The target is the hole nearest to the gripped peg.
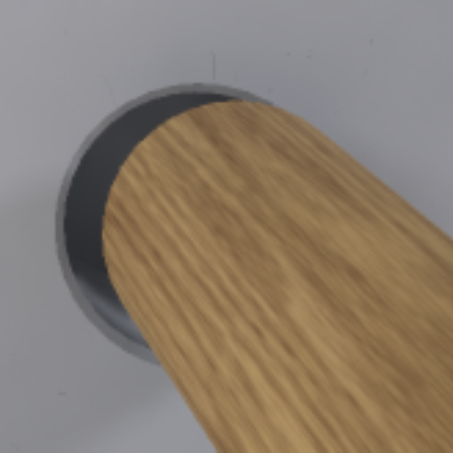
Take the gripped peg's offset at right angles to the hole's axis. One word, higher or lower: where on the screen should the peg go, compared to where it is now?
lower

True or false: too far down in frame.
False

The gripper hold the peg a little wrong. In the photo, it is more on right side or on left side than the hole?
Right side

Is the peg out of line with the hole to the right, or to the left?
right

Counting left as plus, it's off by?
-1.9 mm

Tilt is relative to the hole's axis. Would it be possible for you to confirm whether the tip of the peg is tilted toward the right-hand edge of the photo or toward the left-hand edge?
It is tilted toward the left-hand edge.

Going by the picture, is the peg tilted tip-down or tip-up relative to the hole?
tip-up

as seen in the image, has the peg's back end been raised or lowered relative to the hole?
it's been lowered.

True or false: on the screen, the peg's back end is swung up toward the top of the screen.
False
